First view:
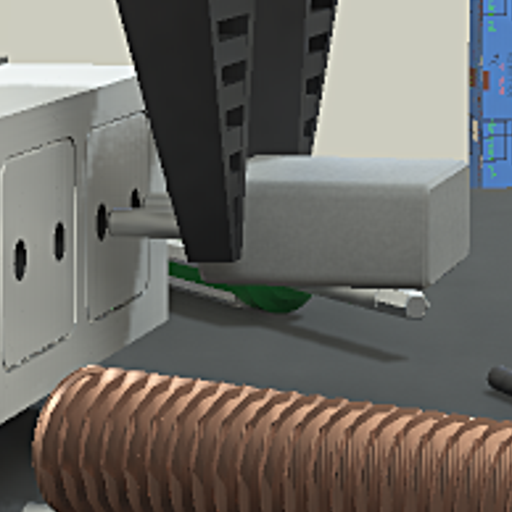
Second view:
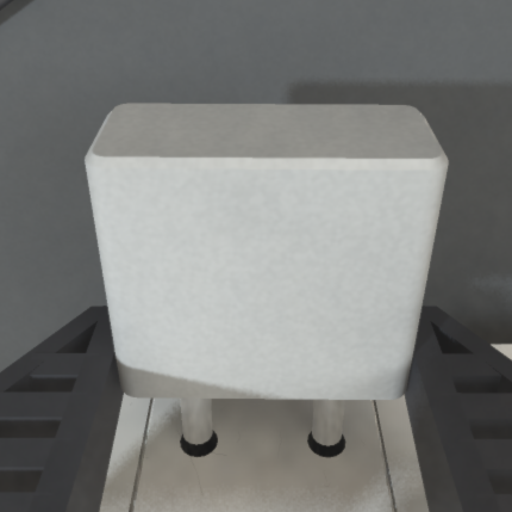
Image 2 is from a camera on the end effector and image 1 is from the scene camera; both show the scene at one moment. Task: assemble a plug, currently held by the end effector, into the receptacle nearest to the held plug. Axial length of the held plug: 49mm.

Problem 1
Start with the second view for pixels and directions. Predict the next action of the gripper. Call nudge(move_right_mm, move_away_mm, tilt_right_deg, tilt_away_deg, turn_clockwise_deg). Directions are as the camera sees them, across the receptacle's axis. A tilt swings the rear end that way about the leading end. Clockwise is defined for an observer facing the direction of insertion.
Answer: nudge(0.1, 0.0, -1, 0, 0)
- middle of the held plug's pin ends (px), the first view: [127, 214]
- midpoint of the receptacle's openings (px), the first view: [118, 214]
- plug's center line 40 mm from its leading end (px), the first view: [390, 221]
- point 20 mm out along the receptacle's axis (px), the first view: [248, 217]
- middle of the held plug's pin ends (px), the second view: [262, 434]
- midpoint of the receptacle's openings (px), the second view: [262, 441]
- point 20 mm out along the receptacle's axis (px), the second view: [262, 341]
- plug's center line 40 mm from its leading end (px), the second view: [265, 200]
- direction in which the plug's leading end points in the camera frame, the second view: [0.00, 0.84, 0.53]
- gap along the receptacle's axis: 1.4 mm
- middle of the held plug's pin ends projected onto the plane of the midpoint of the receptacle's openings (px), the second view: [262, 441]
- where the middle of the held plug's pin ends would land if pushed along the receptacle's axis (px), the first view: [118, 214]
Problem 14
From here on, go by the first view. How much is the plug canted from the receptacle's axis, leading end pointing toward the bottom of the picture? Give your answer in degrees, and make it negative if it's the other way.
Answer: 0
